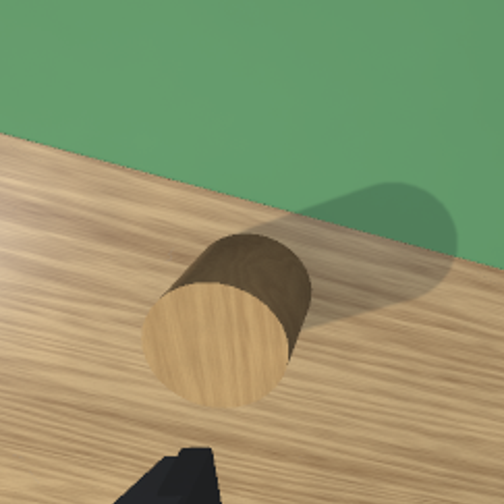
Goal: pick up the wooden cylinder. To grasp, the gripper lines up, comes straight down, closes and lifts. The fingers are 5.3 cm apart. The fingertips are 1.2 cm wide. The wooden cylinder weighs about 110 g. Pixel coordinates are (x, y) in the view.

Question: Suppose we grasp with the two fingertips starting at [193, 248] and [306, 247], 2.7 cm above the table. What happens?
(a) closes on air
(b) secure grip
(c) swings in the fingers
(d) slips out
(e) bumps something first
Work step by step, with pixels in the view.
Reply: Way in: a finger hits the wooden cylinder at [167, 293].
Answer: e
